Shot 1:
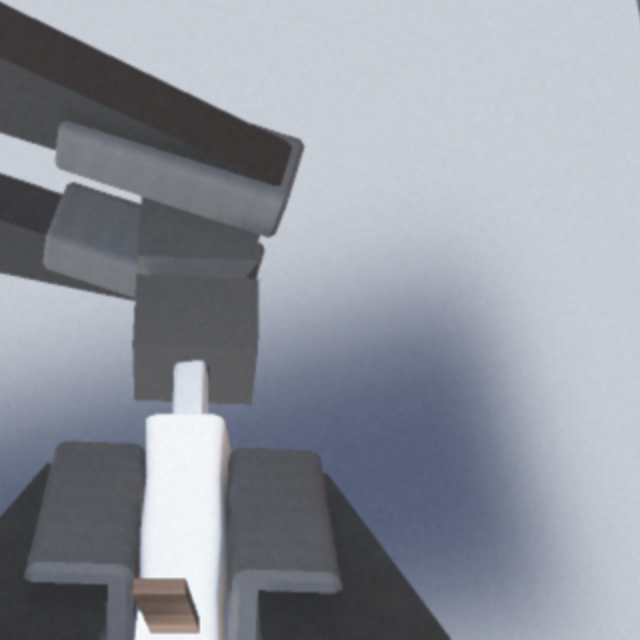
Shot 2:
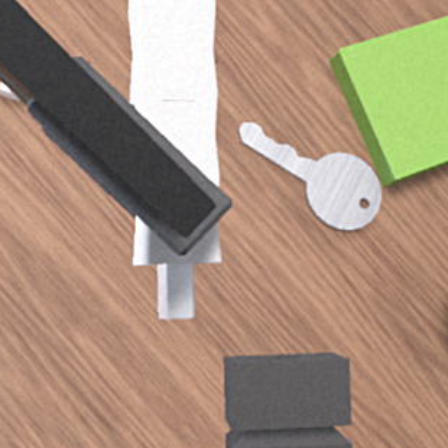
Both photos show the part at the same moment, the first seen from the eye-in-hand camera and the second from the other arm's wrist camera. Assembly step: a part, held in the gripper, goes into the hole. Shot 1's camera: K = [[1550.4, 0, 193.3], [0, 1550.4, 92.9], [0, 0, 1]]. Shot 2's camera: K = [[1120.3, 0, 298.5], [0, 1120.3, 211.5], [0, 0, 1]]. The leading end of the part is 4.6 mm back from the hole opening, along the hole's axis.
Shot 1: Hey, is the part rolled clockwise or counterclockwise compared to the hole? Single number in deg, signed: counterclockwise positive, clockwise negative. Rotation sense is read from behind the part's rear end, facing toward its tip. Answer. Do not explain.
7
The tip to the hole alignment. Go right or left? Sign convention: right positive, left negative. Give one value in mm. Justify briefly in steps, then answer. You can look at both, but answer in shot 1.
Tip at x=191, y=370, hole at x=194, y=375
Gap along the axis ≈ 4.6 mm
Pushed straight in, it lands at x=193, y=320
Its miss has a component of 2.7 px left
Scale that way ≈ 11.42 px/mm
Offset = 2.7 / 11.42 = 0.2 mm
So: 0.2
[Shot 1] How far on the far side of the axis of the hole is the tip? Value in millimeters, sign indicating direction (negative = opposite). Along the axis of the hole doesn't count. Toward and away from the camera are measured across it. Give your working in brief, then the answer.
Shot 1: tip at x=191, y=370, hole at x=194, y=375
Shot 2: tip at x=178, y=318, hole at x=284, y=357
Let g be the gap along the axis, d the offset away from shot 1's camera, and s the offset to the right in shot 1
s ≈ -0.2 mm
In shot 1 it looks -0.4 mm out along the axis: 0.91 g + 0.41 d = -0.4
In shot 2 it looks -11.1 mm across the axis (right is positive): 0.99 d - 0.11 s = -11.1
Solving: g = 4.6 mm, d = -11.2 mm
So: -11.2
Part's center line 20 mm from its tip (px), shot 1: x=182, y=615
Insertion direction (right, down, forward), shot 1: [0.03, -0.82, 0.57]
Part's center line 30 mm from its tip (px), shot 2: x=172, y=38
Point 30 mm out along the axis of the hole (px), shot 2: x=276, y=80
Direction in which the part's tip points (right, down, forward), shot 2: [0.03, 1.00, -0.06]
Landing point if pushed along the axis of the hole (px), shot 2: x=179, y=361
